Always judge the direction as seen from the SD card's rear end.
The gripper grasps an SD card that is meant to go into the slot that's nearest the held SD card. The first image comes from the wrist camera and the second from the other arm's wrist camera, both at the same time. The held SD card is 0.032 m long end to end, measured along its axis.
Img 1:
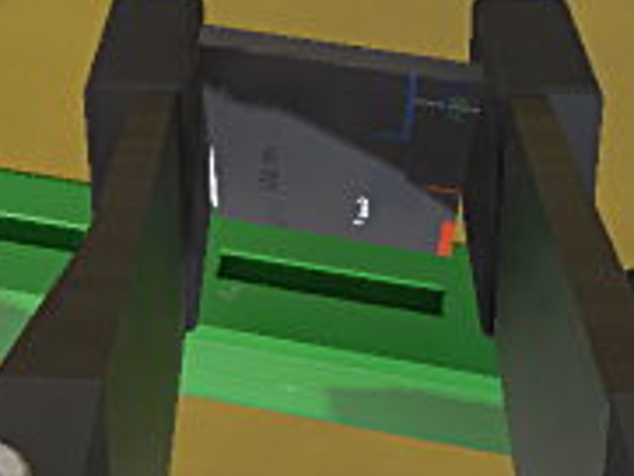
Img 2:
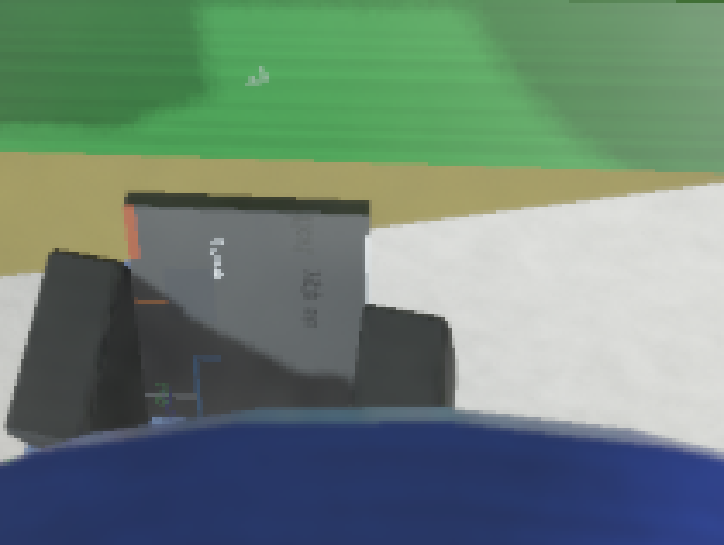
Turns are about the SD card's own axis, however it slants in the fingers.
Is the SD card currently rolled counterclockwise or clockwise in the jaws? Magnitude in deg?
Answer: 9 deg clockwise
